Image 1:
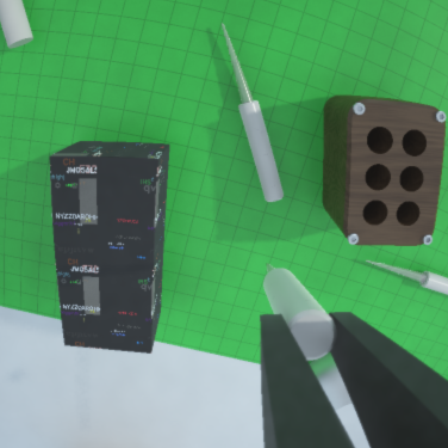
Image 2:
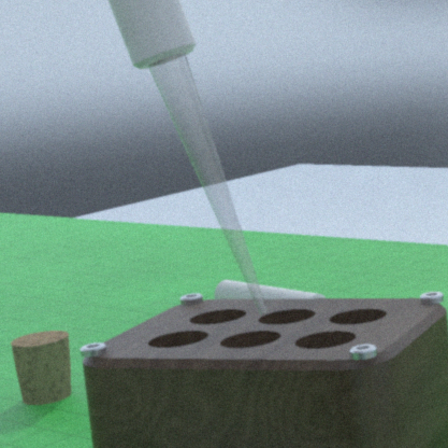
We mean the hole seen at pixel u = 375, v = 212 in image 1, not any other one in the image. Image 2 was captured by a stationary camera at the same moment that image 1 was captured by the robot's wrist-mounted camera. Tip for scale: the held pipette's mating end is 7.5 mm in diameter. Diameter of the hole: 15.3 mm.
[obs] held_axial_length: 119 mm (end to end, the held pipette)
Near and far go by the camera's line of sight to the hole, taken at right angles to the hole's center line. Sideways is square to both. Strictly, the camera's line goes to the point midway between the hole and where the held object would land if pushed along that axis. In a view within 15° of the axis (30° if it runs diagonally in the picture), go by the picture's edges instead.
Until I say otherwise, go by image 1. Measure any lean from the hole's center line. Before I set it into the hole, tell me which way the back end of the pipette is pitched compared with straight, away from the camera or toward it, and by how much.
Toward the camera by 14°
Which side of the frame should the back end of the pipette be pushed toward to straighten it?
Left
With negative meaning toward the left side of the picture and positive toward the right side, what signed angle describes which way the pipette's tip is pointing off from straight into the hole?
-9°
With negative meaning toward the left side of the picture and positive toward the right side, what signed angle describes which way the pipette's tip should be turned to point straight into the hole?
+9°
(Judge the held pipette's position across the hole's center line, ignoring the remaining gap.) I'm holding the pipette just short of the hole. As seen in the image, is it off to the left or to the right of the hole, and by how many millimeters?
To the left, 64.8 mm
